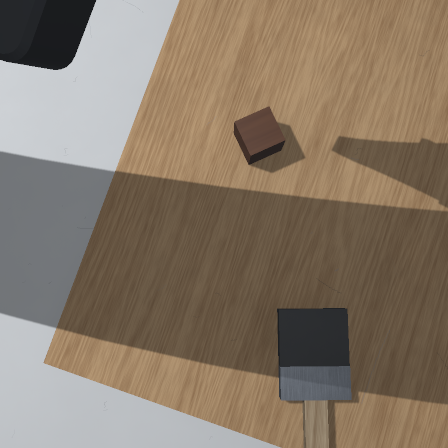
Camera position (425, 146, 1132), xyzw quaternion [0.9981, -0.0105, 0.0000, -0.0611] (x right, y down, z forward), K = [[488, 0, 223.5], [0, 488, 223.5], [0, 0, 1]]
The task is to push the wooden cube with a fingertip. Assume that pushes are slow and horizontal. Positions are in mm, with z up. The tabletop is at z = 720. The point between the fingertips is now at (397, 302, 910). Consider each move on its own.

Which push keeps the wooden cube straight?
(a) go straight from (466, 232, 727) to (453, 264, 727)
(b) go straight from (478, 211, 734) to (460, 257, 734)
(b)

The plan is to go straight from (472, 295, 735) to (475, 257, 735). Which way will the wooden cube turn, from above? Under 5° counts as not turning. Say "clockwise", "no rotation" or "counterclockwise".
clockwise

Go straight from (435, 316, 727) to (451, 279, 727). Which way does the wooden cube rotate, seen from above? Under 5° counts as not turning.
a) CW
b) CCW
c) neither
c

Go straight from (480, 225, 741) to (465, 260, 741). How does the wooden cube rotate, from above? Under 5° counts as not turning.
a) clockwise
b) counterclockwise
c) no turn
b

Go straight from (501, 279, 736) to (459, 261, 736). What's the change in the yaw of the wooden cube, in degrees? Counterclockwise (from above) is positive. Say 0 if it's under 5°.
-39

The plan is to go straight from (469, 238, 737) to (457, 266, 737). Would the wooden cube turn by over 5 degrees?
No

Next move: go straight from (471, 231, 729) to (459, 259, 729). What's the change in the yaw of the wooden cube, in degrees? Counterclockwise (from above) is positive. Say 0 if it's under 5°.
0
